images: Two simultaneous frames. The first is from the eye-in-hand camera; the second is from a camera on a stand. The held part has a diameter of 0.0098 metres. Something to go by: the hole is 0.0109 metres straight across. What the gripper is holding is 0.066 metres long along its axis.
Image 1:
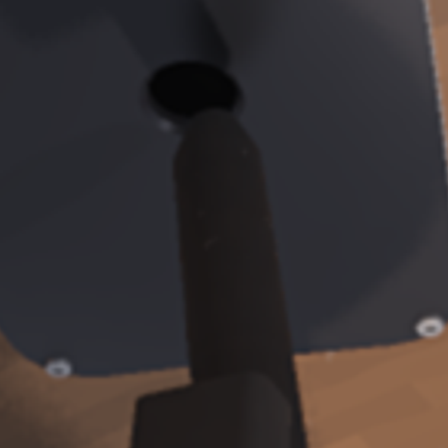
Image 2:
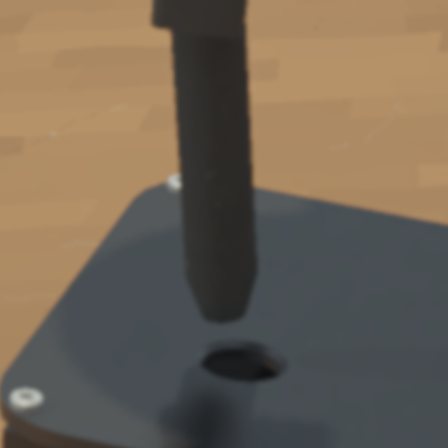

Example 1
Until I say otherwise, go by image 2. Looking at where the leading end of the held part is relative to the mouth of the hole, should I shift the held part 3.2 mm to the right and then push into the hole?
Not yet. Swing the held part's rear end 9° to the right, pivoting on its tip. Then make that move, and slide it straight in.
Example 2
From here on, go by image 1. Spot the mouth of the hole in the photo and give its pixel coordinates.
x=191, y=99
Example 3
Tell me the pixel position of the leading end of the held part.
x=213, y=130
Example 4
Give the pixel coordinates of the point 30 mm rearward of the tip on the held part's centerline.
x=237, y=332
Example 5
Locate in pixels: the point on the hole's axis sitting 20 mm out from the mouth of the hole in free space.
x=179, y=225
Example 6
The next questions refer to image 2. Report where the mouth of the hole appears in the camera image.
x=242, y=360
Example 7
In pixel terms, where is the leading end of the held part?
x=223, y=313
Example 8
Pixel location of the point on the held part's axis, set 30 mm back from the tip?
x=212, y=101
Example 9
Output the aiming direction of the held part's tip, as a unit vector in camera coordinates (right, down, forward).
[0.08, 0.81, 0.58]
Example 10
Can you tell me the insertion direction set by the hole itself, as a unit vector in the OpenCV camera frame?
[-0.07, 0.81, 0.58]
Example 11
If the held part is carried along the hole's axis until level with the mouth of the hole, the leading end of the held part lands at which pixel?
x=218, y=358
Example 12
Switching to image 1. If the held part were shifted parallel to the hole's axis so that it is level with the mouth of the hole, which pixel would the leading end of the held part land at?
x=216, y=91
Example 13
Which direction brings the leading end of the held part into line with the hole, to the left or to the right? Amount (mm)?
Left, 2.8 mm
